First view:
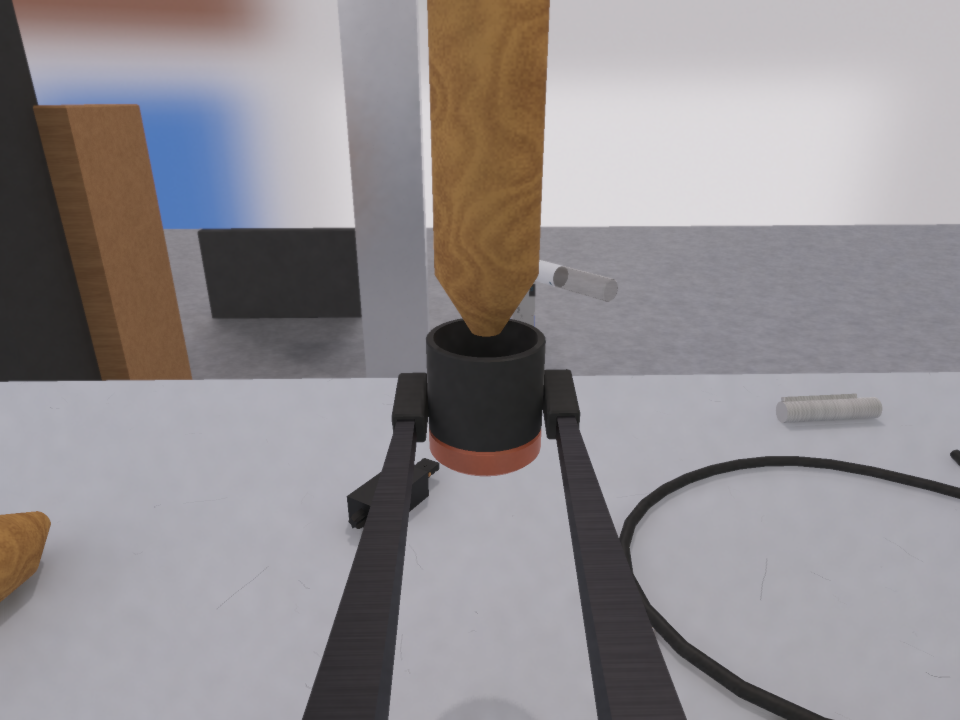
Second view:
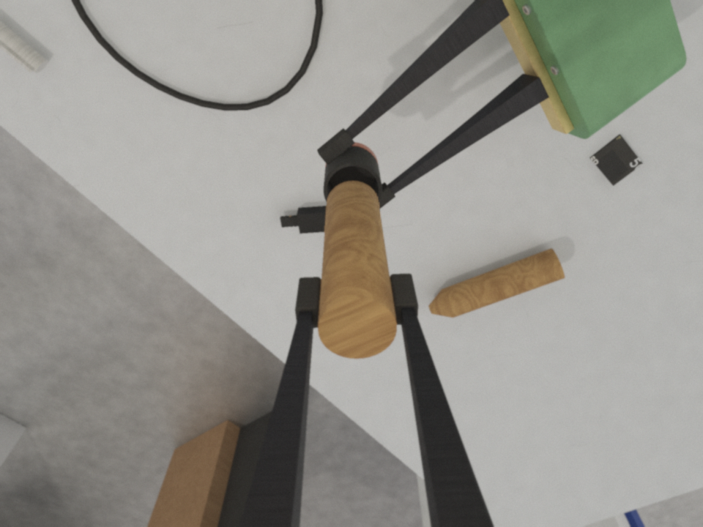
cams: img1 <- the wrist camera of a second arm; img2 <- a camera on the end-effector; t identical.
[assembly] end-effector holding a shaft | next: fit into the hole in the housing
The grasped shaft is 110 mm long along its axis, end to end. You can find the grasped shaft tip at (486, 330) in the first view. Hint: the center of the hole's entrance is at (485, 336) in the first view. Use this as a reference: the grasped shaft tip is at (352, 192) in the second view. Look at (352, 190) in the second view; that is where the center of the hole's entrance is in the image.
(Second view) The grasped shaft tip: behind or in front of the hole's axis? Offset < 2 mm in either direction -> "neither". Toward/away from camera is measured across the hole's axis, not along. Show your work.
The second view: tip at (352, 192), hole at (352, 190)
The first view: tip at (486, 330), hole at (485, 336)
Let g be the gap along the axis, d the offset away from the second view's camera, and s the offset to the right in the second view
s ≈ -0.4 mm
In the second view it looks 0.7 mm out along the axis: 0.41 g + 0.91 d = 0.7
In the first view it looks 1.5 mm out along the axis: 0.93 g + 0.2 d - 0.31 s = 1.5
Solving: g = 1.5 mm, d = 0.1 mm
=> neither
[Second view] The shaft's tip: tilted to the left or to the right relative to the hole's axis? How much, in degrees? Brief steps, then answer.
Tip at (352, 192)
50 mm back along its center line: (354, 239)
If it were straight, that would be at (354, 239)
The difference has a component of 0.0 px to the right
At about 2.28 px/mm, that's 0.0 / 2.28 = 0.0 mm
Its rear end leans asin(0.0 / 50) = 0° that way
=> 0°
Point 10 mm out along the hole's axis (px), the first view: (486, 300)
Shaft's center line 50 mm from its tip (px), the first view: (487, 128)
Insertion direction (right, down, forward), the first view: [0.00, 0.91, 0.40]
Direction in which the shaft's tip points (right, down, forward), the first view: [0.00, 0.91, 0.40]
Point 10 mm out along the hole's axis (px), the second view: (353, 198)
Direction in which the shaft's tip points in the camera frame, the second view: [-0.02, -0.55, 0.84]
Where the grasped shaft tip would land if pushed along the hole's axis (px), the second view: (352, 191)
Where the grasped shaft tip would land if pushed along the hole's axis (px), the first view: (486, 336)
